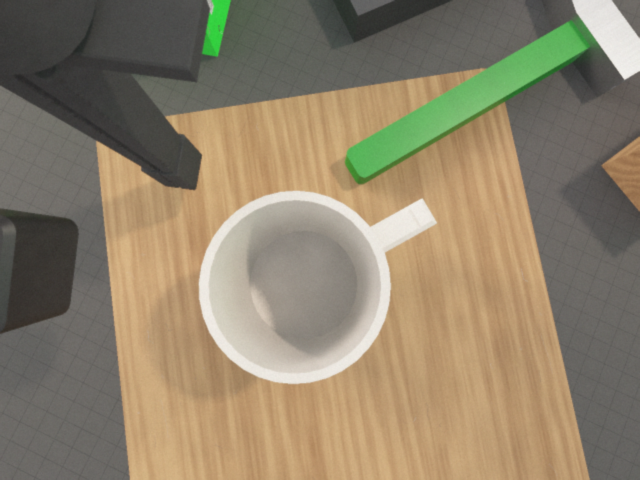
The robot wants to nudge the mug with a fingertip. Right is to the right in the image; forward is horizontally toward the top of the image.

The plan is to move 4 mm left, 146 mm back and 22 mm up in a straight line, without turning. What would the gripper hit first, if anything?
Nothing
